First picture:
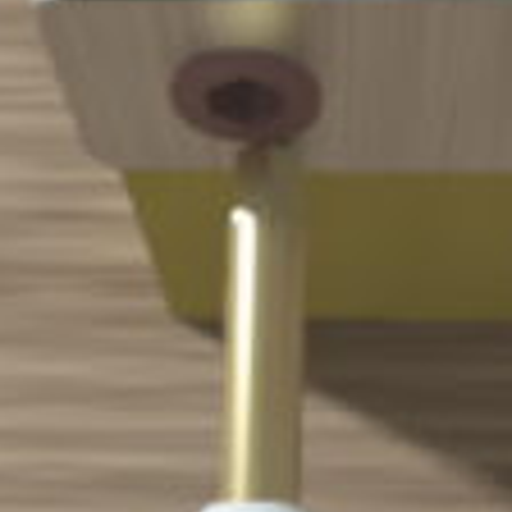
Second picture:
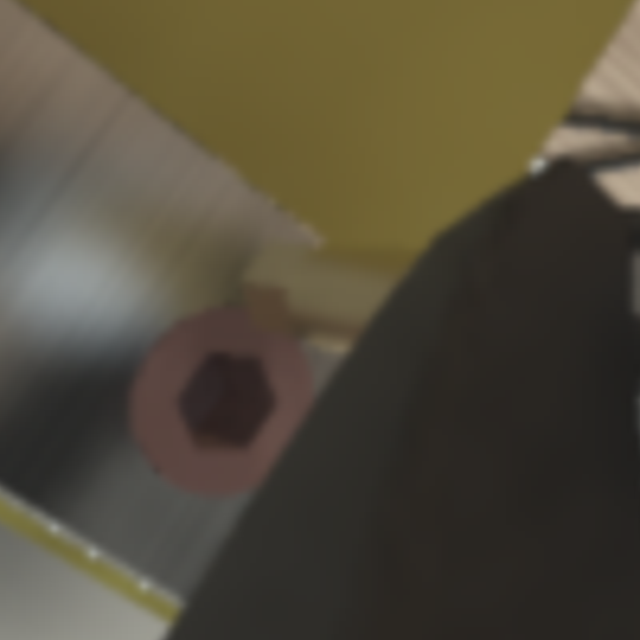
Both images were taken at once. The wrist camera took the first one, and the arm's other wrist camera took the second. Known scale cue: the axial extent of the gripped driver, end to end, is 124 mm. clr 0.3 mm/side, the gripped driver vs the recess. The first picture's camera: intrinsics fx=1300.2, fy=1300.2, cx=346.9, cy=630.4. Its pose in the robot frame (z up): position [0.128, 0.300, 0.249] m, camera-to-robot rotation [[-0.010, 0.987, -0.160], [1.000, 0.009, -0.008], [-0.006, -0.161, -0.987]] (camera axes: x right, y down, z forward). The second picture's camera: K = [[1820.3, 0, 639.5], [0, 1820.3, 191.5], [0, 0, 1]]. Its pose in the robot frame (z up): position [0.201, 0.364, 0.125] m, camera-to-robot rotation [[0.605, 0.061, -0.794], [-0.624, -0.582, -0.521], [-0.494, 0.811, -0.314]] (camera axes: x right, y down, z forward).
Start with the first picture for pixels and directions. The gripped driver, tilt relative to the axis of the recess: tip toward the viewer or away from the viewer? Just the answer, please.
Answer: Toward

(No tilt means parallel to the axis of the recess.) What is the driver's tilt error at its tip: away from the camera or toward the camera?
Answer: The tip is off by 3° toward the camera.

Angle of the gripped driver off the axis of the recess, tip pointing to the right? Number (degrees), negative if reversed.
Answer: 0

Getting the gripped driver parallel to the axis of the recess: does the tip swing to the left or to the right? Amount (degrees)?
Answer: 0°

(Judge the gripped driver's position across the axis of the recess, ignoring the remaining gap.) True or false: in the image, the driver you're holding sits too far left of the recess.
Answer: False

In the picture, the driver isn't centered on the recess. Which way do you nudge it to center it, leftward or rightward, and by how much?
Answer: Leftward, 3.1 mm

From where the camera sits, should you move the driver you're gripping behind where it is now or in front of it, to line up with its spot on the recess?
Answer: In front

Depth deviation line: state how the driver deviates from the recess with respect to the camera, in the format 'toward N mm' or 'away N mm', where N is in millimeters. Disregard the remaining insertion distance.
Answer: away 11.5 mm

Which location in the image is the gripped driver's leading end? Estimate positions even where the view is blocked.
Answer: (270, 157)

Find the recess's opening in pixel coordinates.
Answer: (246, 102)

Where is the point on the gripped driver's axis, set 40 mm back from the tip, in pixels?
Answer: (261, 462)

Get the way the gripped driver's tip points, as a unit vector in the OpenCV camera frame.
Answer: [0.02, -0.99, 0.11]

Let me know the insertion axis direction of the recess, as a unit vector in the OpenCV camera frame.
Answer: [0.01, -0.99, 0.16]

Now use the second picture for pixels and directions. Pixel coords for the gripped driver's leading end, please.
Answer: (281, 287)

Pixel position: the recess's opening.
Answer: (227, 402)

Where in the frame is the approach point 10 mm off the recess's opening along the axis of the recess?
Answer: (274, 418)

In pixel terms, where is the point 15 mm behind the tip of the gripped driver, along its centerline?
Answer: (362, 299)

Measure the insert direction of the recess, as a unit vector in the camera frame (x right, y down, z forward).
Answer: [-0.61, -0.06, 0.79]

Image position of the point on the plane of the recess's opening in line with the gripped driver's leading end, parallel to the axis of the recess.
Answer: (280, 287)

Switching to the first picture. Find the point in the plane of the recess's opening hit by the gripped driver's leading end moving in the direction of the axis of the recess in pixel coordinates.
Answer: (270, 154)
